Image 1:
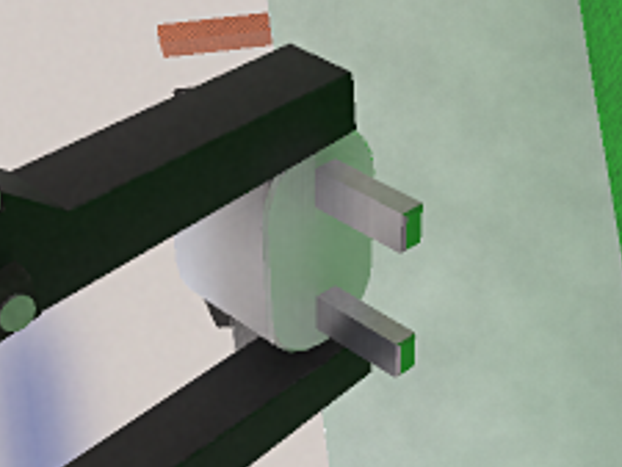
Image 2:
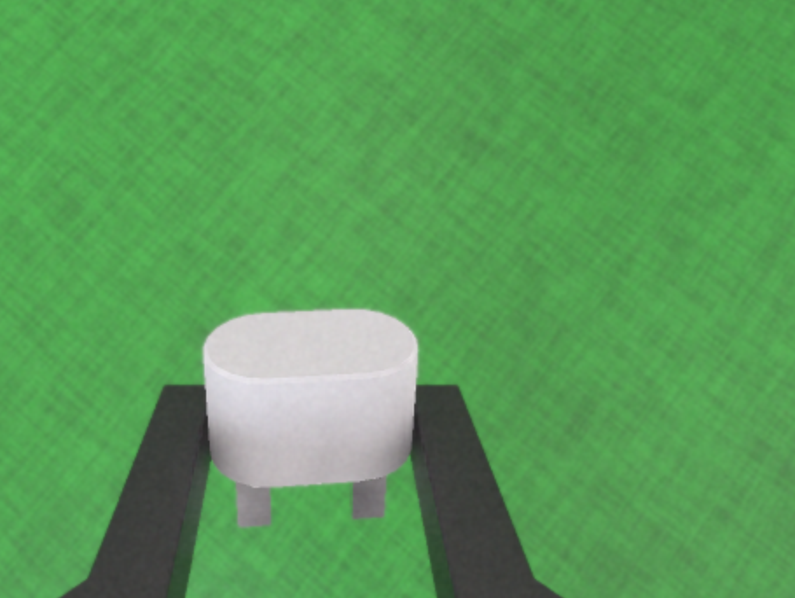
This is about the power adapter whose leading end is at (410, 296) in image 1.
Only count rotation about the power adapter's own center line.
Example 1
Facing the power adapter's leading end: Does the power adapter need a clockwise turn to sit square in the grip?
no
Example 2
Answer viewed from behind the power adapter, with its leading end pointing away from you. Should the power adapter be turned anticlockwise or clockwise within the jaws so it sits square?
clockwise
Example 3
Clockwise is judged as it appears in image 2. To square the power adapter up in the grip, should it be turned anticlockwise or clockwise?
clockwise
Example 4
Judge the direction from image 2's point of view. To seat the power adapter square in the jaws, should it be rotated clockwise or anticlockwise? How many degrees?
6° clockwise
